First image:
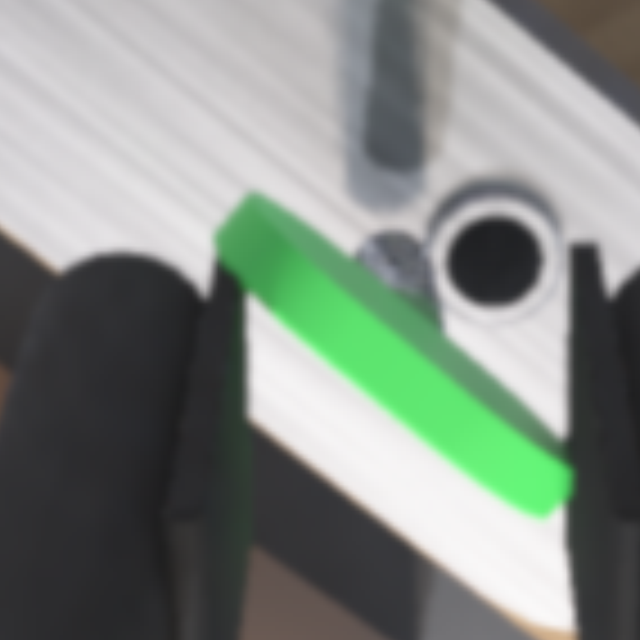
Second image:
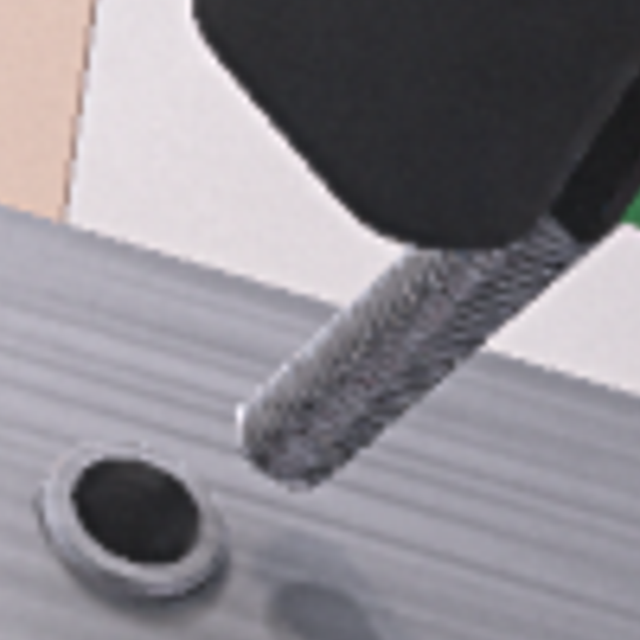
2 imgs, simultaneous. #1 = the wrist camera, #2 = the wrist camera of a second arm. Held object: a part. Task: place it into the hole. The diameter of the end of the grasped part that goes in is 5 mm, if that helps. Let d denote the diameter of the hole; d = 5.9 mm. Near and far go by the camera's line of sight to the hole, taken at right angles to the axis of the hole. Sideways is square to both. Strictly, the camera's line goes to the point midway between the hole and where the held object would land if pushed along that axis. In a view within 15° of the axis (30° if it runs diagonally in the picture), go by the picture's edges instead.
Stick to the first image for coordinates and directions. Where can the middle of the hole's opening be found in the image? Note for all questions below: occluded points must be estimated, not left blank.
(494, 261)

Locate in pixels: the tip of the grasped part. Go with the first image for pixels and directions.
(392, 270)

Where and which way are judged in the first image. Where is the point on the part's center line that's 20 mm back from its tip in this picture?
(396, 322)

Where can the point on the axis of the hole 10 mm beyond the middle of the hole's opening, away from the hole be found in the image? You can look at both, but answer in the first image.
(510, 315)

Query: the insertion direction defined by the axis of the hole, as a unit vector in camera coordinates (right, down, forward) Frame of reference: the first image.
[-0.06, -0.33, 0.94]

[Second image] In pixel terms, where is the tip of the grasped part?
(284, 442)

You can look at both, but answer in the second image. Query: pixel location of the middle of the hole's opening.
(137, 510)

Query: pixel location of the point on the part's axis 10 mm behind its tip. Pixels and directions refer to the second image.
(401, 336)

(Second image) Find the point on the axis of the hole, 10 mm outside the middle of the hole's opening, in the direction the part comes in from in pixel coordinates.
(213, 378)

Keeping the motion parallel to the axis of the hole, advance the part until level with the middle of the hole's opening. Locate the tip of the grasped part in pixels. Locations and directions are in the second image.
(258, 484)

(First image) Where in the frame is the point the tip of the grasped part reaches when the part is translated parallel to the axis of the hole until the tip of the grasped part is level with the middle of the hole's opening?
(389, 254)

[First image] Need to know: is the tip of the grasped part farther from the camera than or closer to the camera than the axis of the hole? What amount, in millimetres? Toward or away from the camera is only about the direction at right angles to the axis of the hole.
2 mm closer

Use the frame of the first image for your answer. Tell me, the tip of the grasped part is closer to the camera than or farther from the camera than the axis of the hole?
closer

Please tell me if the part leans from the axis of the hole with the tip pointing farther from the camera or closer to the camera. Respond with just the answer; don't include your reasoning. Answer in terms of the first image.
farther

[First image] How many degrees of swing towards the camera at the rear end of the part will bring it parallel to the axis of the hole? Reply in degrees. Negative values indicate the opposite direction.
-10
